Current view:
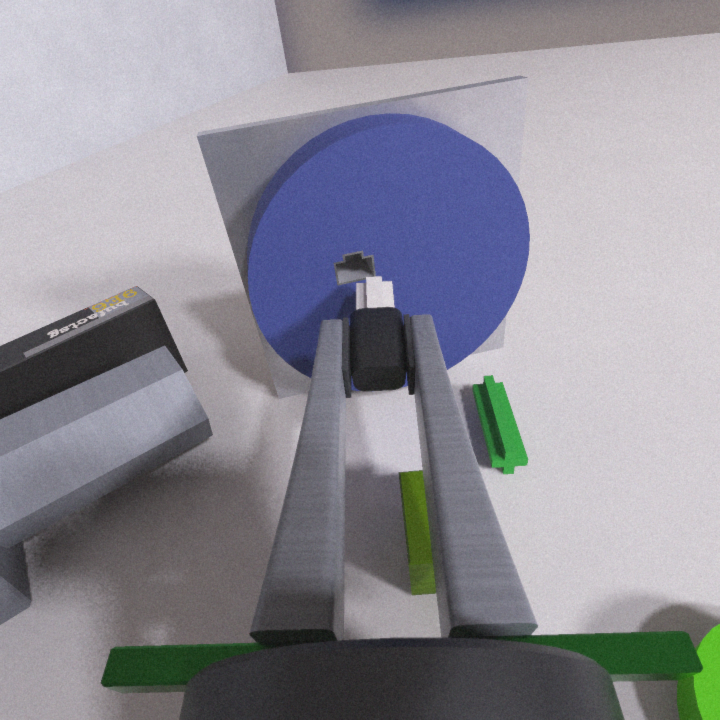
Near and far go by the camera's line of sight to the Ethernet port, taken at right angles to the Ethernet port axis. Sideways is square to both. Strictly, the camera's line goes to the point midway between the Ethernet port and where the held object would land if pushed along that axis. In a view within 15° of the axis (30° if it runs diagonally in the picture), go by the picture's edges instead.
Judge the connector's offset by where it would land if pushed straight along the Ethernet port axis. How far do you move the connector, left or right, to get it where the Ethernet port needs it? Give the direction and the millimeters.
3.1 mm left
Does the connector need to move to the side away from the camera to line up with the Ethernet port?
No
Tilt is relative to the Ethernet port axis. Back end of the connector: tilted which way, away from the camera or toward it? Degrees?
Away from the camera, 5°
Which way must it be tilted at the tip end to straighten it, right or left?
left
